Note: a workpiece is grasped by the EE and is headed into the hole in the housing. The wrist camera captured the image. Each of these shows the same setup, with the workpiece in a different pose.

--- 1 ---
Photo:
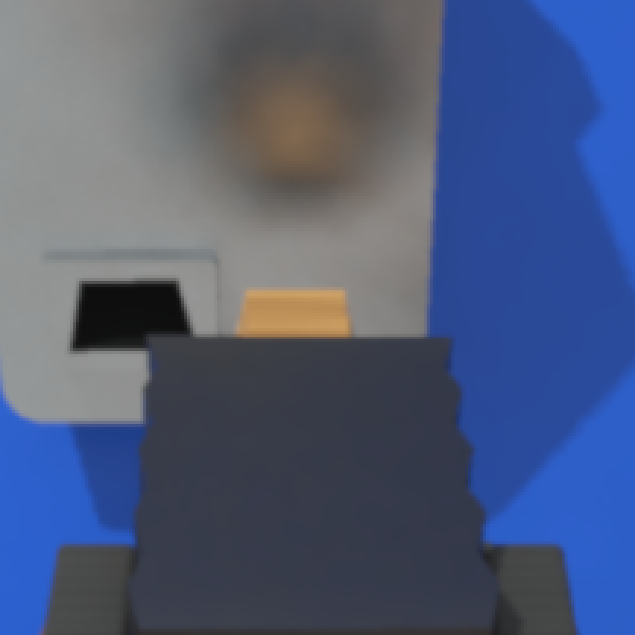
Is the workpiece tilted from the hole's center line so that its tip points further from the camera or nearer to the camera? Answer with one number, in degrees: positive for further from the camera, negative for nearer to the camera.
2
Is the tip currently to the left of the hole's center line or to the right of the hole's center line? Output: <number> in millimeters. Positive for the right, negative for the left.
21.3
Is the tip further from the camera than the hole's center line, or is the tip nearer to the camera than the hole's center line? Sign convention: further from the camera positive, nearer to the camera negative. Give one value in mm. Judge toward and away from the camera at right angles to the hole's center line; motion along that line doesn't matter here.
-10.1
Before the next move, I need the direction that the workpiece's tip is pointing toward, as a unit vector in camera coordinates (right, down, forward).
[-0.03, -0.62, 0.78]
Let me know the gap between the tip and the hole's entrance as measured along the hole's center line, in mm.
15.2

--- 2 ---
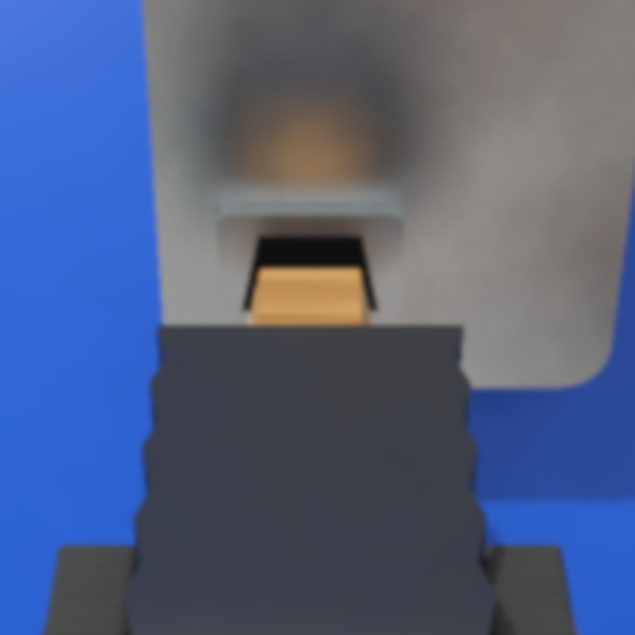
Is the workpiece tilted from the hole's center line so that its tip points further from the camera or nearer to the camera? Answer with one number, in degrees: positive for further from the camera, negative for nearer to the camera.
0
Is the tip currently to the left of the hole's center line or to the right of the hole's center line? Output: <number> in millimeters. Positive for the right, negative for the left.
0.0
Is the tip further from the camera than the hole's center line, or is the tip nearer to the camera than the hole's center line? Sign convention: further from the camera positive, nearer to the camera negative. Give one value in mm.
0.0
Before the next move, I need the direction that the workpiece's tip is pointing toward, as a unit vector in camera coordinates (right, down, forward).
[0.00, -0.67, 0.75]
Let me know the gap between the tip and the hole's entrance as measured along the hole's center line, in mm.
6.8

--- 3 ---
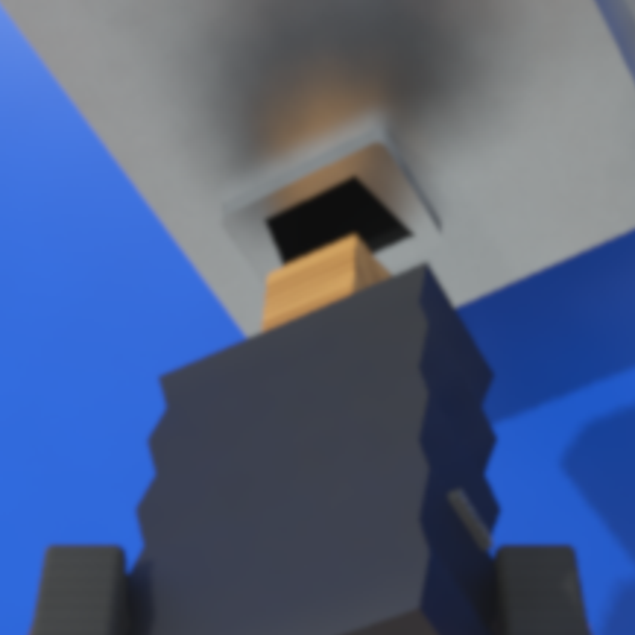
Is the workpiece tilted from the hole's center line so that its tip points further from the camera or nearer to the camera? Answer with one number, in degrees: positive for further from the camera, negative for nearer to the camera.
0
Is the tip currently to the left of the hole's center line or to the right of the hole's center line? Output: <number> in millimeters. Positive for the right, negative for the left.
0.3
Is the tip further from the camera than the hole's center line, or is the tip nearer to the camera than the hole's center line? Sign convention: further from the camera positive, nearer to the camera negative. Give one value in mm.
3.1
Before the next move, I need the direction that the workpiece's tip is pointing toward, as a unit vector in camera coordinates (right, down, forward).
[0.04, -0.71, 0.71]
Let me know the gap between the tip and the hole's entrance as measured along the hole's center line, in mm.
6.8

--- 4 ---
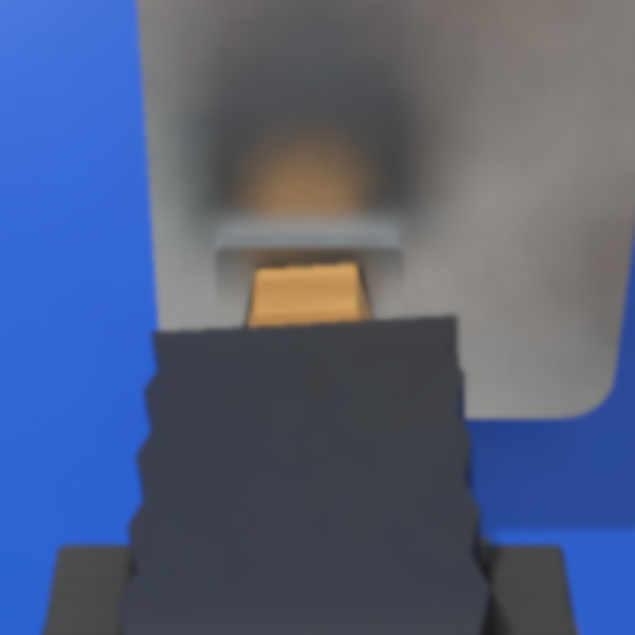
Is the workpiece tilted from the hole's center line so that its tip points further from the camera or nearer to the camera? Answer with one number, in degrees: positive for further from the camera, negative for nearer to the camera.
0
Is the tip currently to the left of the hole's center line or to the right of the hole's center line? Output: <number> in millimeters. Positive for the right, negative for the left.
0.0
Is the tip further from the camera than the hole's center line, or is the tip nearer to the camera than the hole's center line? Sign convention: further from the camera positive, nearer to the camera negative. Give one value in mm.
-1.8
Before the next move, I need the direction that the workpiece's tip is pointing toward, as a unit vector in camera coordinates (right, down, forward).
[0.00, -0.67, 0.74]
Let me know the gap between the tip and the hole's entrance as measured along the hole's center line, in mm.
1.8

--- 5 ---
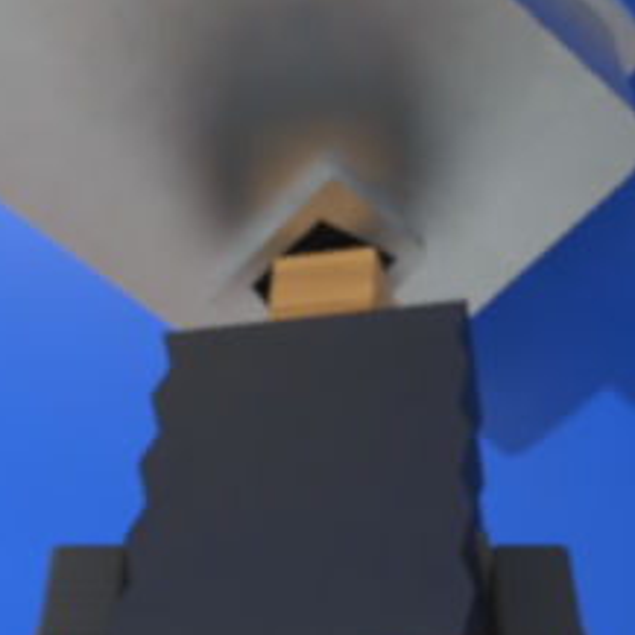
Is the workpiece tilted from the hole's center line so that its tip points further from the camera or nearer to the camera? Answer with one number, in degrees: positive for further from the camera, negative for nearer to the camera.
-3
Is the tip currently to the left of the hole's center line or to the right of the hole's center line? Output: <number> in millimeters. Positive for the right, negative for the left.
1.7
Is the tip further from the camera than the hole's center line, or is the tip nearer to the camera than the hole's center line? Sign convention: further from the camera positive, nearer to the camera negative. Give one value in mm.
-0.4
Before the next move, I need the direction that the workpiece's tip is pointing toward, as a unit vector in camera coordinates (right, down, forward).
[0.05, -0.70, 0.71]
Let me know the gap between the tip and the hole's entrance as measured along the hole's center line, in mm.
2.4

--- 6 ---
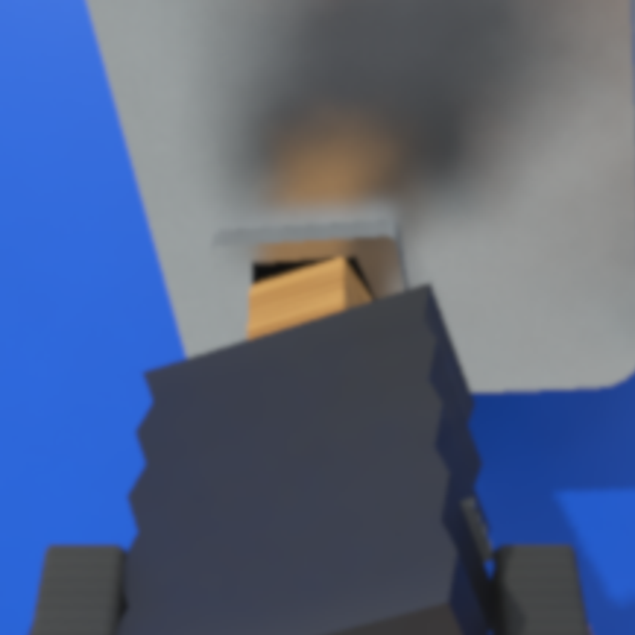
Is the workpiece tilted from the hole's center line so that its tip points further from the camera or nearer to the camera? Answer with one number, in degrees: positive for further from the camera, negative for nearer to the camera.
7
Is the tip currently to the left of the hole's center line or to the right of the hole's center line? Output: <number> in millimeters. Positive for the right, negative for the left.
0.0
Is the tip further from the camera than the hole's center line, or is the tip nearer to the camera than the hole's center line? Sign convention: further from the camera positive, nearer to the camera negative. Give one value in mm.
0.1
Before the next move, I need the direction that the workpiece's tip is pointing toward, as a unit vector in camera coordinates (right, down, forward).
[0.00, -0.67, 0.75]
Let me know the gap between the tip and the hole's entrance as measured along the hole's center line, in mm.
1.4

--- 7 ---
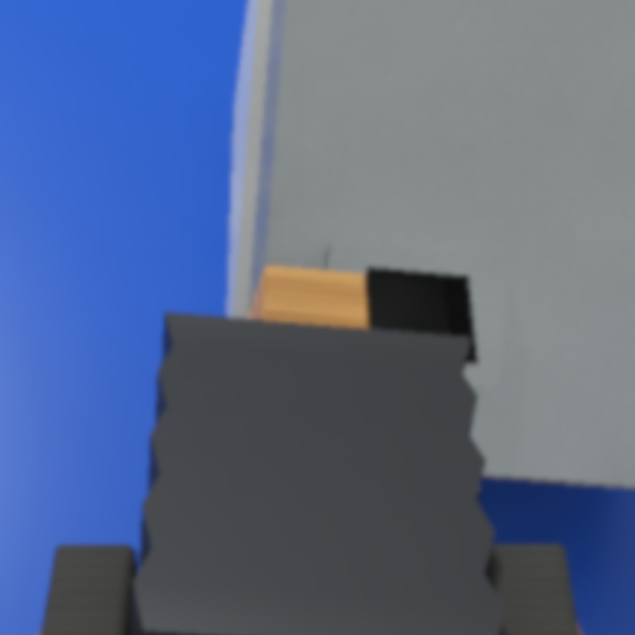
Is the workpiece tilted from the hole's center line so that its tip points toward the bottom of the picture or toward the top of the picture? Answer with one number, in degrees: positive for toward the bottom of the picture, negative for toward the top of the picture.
-33
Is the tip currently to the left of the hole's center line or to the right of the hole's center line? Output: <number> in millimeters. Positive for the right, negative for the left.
-13.9
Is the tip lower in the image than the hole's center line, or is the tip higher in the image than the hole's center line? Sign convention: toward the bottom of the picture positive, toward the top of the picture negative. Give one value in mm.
-1.5
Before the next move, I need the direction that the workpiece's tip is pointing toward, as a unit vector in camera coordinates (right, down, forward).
[0.00, -0.67, 0.75]
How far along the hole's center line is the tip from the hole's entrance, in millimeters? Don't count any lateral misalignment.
Unclear from nearly end-on: roughly 0 to 24 mm. A side view would help.
